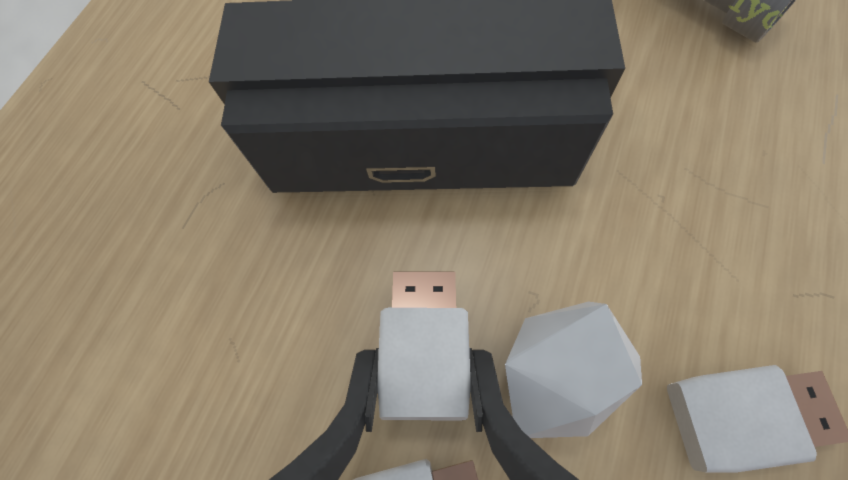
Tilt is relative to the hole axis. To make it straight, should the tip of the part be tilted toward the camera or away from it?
The tip should be tilted 4.3° toward the camera.
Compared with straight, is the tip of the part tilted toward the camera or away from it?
The tip is tilted 4.3° away from the camera.
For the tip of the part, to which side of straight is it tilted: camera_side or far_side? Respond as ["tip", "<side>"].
["tip", "far_side"]
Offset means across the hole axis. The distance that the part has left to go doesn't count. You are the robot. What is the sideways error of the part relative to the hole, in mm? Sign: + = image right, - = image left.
+5.6 mm
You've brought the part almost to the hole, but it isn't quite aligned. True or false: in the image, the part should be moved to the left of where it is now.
True
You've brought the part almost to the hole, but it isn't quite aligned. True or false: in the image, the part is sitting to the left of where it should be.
False
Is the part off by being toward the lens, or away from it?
Away from the lens, 1.5 mm.
